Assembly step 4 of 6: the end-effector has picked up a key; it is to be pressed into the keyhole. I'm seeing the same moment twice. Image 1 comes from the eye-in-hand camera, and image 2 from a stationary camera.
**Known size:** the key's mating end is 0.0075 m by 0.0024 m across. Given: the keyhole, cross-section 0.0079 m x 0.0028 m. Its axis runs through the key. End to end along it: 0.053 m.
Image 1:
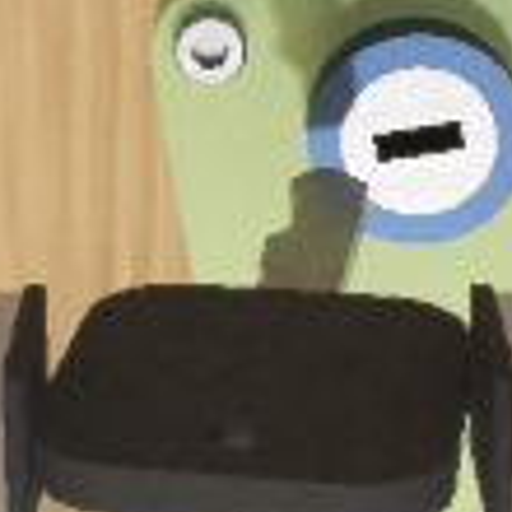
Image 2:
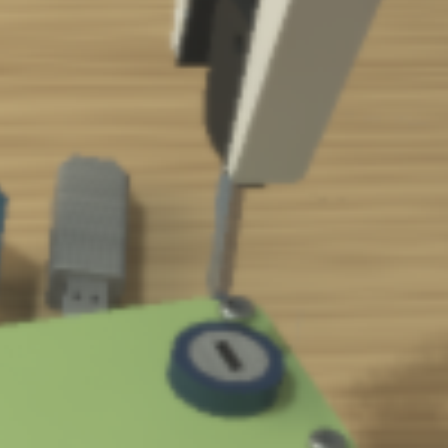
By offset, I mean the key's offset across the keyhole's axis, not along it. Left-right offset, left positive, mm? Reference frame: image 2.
4 mm
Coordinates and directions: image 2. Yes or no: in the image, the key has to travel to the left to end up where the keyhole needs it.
No
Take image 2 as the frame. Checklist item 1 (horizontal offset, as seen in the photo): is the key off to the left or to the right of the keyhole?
Left
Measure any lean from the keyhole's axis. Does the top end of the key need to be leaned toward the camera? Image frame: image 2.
Yes
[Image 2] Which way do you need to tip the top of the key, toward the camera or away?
toward
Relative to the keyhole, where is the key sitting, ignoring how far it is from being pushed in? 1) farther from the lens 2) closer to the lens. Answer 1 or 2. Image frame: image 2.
1
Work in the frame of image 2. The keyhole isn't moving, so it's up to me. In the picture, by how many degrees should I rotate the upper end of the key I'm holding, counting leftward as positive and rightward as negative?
-5°
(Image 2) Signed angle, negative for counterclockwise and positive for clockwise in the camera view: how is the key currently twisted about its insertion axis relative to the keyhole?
9°
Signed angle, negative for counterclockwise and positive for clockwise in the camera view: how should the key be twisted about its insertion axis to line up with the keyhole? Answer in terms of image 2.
-9°
